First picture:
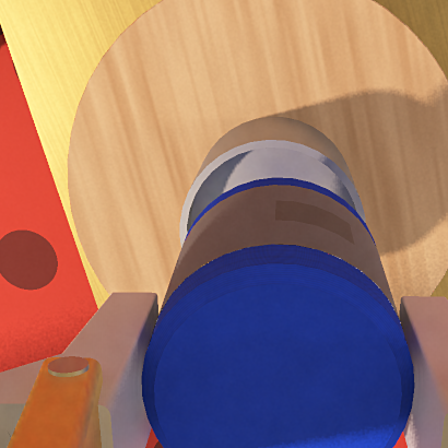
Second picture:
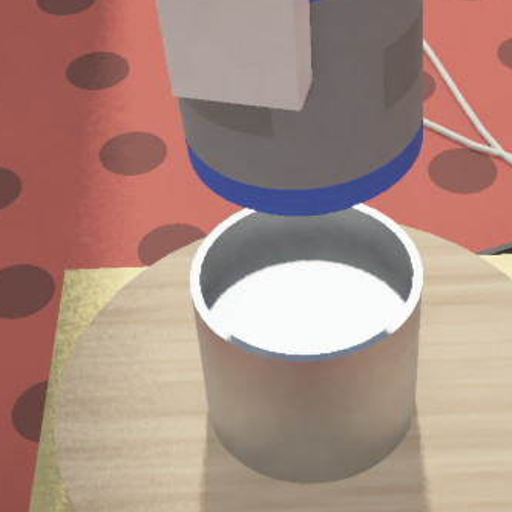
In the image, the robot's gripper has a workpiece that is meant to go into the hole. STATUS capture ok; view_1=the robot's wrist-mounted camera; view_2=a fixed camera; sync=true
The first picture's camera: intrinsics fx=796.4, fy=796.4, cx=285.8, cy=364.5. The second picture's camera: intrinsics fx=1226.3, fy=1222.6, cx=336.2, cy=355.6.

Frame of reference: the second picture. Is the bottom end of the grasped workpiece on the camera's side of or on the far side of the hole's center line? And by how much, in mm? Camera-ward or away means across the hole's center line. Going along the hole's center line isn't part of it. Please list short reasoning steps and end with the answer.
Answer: The second picture: leading end at x=306, y=145, hole at x=306, y=273
The first picture: leading end at x=279, y=273, hole at x=273, y=235
Let g be the gap along the axis, d the offset away from the second picture's camera, and s the offset to the right in the second picture
s ≈ 0.8 mm
In the second picture it looks 20.5 mm out along the axis: 0.7 g + 0.71 d = 20.5
In the first picture it looks 1.5 mm across the axis (right is positive): -0.96 d - 0.27 s = 1.5
Solving: g = 31.1 mm, d = -1.8 mm
Final answer: Camera's side, 1.8 mm
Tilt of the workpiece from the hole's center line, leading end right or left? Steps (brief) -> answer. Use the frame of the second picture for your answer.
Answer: Leading end at x=306, y=145
10 mm back along its center line: x=301, y=94
If it were straight, that would be at x=304, y=95
The difference has a component of 2.8 px left
At about 6.49 px/mm, that's 2.8 / 6.49 = 0.4 mm
Its tail end leans asin(0.4 / 10) = 2° that way, so its leading end points right
Final answer: Right
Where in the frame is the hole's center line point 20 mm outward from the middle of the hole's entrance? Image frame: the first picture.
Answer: x=271, y=262
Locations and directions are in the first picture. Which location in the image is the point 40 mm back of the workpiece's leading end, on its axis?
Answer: x=278, y=373
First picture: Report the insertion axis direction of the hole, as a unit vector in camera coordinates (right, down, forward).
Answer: [0.00, -0.42, 0.91]
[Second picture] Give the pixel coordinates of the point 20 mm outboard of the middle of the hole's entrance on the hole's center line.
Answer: x=302, y=190
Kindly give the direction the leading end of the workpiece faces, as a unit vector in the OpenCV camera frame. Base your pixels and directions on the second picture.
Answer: [0.06, 0.65, 0.75]
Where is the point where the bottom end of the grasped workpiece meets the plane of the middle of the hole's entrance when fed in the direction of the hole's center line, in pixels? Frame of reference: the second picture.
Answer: x=311, y=280
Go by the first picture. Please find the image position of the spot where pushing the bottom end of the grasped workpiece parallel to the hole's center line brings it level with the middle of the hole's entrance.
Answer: x=280, y=230
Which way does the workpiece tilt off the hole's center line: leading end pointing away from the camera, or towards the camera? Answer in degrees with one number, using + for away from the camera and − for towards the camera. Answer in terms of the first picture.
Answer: -3
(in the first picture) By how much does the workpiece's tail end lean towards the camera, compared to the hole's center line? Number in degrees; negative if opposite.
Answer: -3
